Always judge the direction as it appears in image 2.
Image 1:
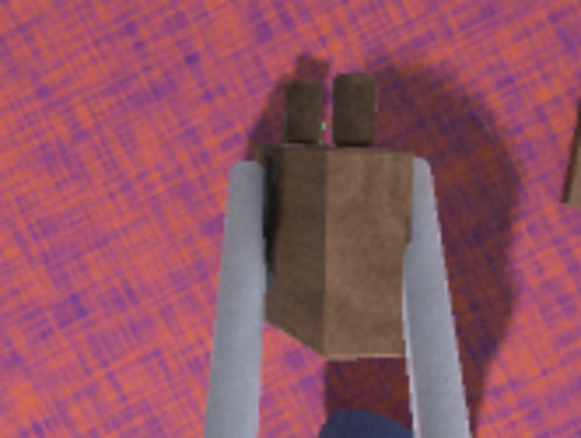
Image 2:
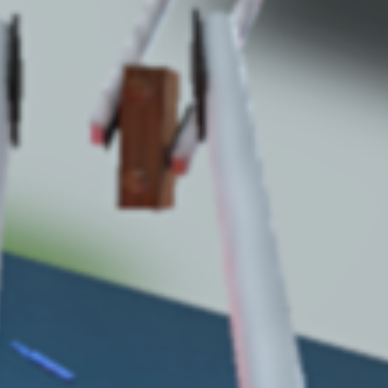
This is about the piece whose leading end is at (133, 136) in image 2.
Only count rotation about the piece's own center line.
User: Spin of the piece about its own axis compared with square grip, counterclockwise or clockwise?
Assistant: Counterclockwise
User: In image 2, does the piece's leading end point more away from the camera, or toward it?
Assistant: Toward
